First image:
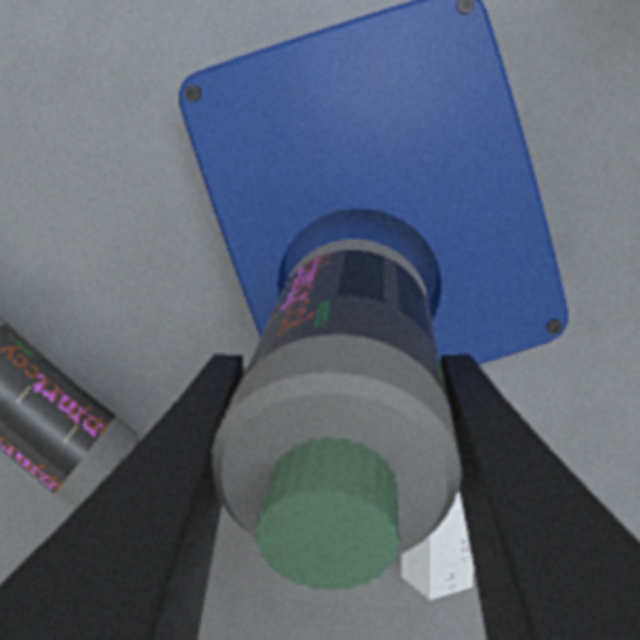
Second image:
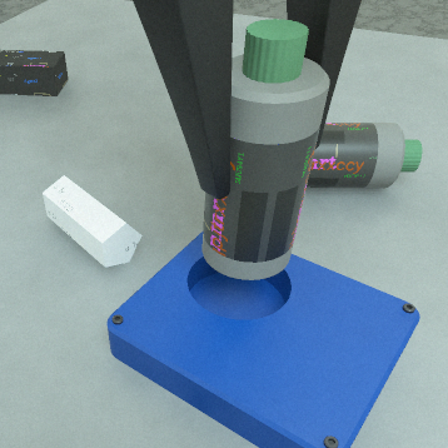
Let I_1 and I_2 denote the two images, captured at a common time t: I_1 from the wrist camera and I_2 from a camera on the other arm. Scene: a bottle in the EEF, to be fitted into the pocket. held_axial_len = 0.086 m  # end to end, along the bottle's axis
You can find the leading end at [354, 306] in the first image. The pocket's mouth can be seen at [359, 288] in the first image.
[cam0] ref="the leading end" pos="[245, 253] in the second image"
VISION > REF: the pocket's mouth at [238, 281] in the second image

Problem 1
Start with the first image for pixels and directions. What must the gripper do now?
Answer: It's lined up and straight, so guide it straight in.
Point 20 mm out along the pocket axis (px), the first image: [356, 315]
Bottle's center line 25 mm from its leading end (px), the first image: [349, 348]
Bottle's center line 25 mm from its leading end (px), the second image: [252, 203]
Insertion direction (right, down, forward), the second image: [0.04, 0.70, 0.72]
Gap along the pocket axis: 16.4 mm
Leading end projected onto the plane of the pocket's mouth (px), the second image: [241, 282]
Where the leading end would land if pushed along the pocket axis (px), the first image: [357, 285]
